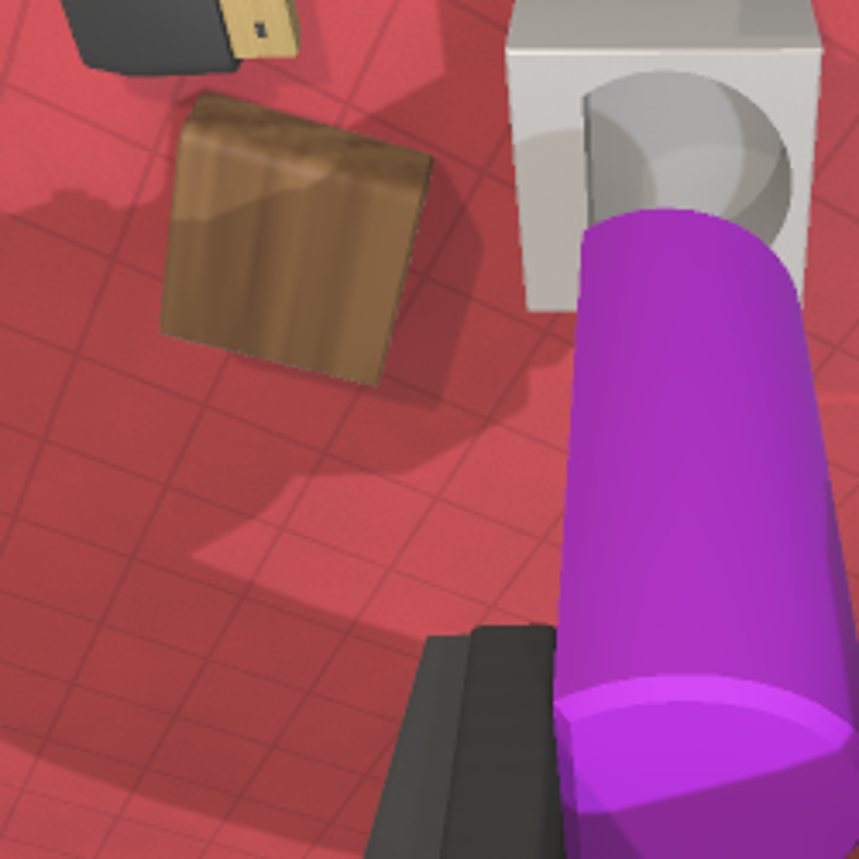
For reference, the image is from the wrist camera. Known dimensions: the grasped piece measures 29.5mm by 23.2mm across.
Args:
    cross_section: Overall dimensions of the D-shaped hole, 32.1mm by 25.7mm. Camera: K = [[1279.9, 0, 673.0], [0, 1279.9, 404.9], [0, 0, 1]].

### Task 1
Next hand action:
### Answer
It's lined up and straight, so slide it straight in.
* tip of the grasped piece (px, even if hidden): (664, 320)
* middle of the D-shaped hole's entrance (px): (664, 190)
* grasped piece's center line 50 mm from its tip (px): (675, 690)
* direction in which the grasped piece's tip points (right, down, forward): [-0.02, -0.63, 0.77]
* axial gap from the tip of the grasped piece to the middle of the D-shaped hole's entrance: 27.1 mm
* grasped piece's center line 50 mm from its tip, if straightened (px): (670, 690)
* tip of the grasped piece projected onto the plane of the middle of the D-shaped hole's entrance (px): (662, 194)
